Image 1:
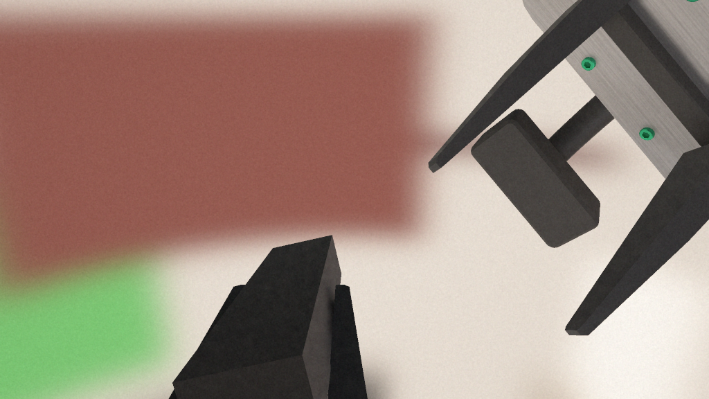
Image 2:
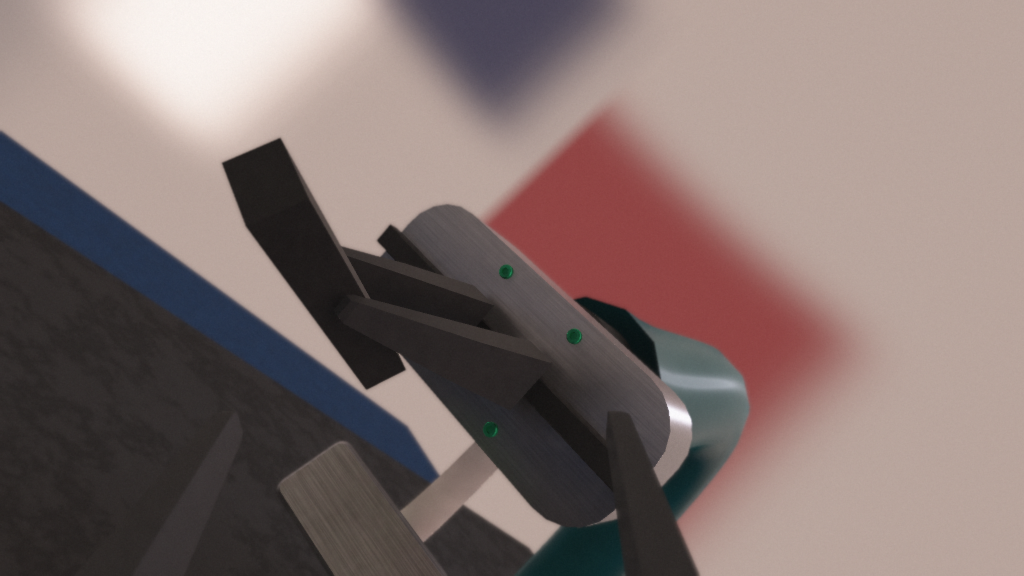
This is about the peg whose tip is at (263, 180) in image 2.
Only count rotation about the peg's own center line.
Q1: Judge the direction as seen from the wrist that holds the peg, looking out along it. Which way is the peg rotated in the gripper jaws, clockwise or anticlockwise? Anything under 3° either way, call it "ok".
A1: anticlockwise

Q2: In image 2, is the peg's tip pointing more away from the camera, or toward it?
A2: toward

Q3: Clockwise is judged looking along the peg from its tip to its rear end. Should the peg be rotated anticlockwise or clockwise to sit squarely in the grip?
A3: anticlockwise

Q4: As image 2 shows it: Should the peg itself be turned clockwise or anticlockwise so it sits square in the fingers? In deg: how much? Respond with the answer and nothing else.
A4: anticlockwise, 12.7°

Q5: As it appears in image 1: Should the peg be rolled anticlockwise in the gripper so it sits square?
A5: no
